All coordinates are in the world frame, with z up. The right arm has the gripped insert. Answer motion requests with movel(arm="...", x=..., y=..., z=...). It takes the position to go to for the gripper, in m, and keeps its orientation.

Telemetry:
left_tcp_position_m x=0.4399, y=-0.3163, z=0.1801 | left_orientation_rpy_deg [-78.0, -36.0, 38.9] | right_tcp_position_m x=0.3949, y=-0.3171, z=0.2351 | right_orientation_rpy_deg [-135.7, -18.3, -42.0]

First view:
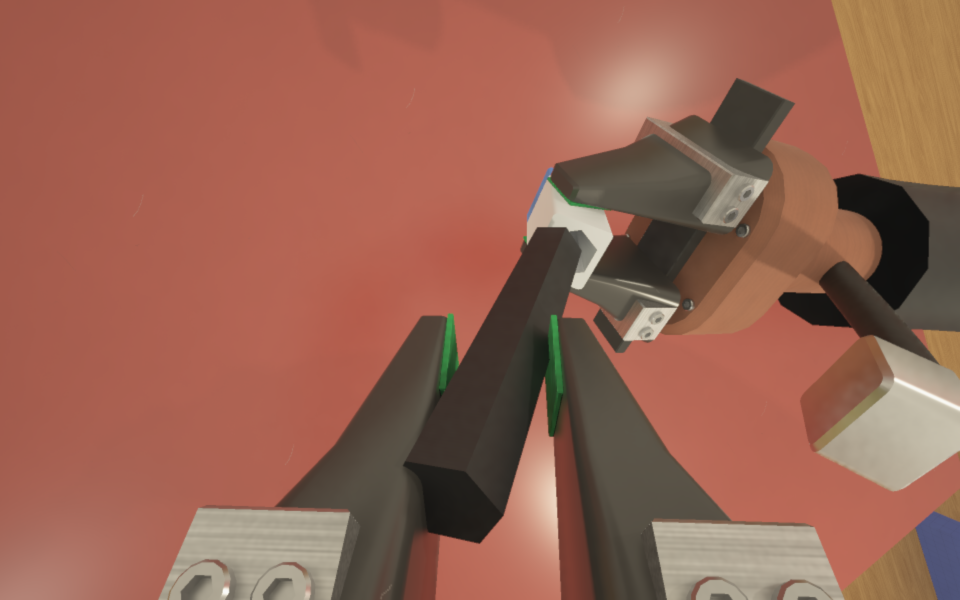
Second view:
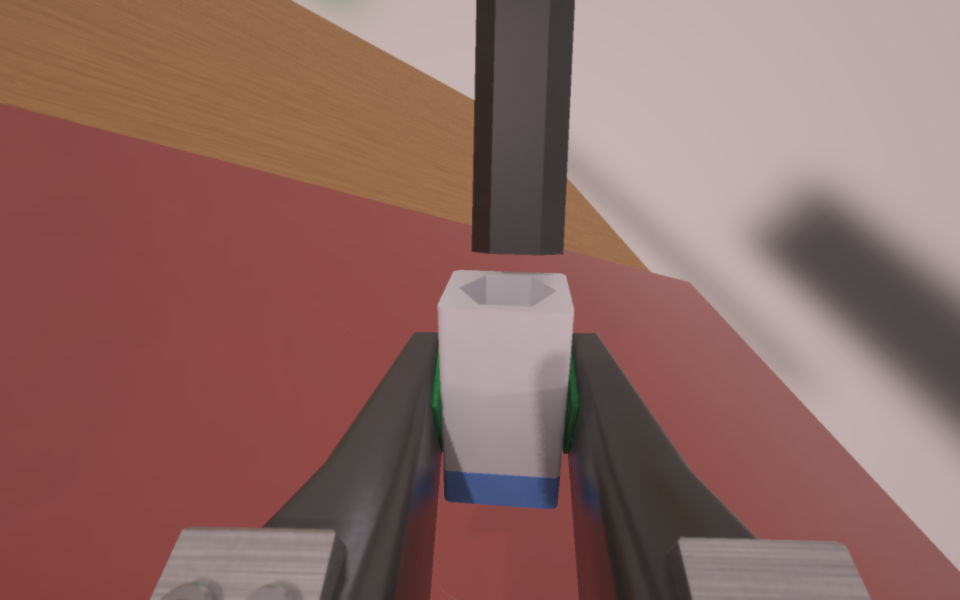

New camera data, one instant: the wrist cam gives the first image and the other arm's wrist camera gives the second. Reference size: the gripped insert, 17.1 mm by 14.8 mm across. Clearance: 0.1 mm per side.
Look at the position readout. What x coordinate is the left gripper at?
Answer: 0.4399 m
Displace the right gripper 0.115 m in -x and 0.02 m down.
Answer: movel(arm="right", x=0.2799, y=-0.3171, z=0.2151)
